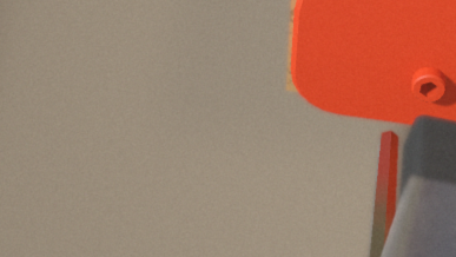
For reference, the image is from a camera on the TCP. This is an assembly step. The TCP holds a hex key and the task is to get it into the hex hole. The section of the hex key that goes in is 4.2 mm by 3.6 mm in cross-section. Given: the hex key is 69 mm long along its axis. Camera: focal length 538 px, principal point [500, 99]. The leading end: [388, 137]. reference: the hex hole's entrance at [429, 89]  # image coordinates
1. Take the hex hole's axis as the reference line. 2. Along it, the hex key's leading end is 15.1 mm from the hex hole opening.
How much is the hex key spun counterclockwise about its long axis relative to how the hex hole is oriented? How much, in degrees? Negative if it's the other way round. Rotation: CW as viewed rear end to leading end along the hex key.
-6
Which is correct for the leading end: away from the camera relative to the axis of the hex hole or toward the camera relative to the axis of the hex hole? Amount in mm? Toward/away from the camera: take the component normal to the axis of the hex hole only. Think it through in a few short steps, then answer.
Leading end at [388, 137], hex hole at [429, 89]
Gap along the axis ≈ 15.1 mm
Pushed straight in, it lands at [392, 92]
Its miss has a component of 4.3 px away from the camera
Scale that way ≈ 3.47 px/mm
Offset = 4.3 / 3.47 = 1.2 mm
=> 1.2 mm away
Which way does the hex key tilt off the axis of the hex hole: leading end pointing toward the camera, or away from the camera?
away
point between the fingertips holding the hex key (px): [422, 230]
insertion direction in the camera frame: [-0.10, -0.63, 0.77]
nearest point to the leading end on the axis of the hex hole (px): [429, 134]
